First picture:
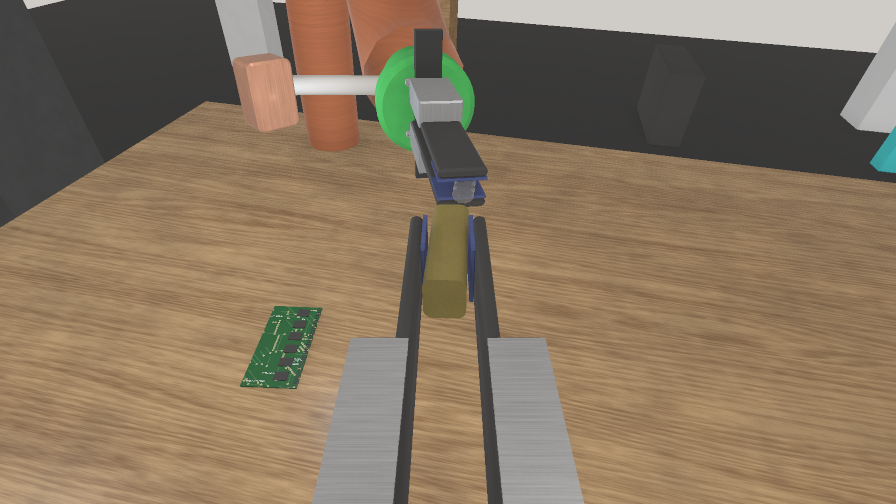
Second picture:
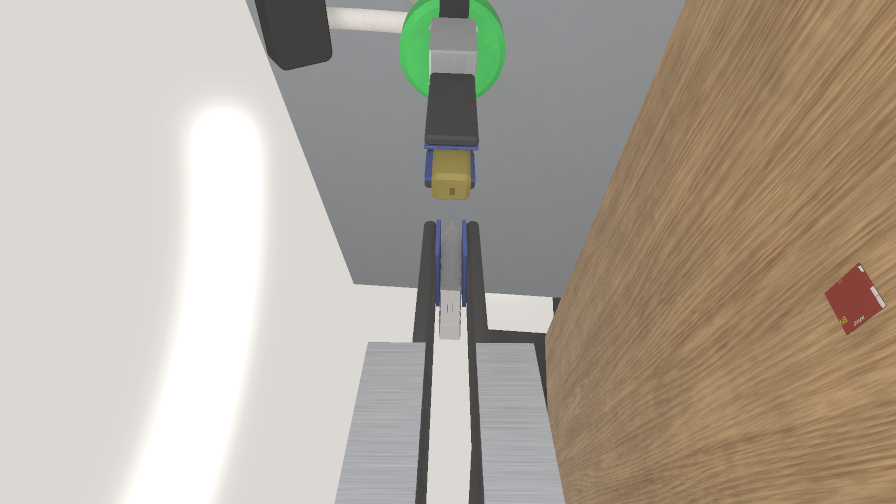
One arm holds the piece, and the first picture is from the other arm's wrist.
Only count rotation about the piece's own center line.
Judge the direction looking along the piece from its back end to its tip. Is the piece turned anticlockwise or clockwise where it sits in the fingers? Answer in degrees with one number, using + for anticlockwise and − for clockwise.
0
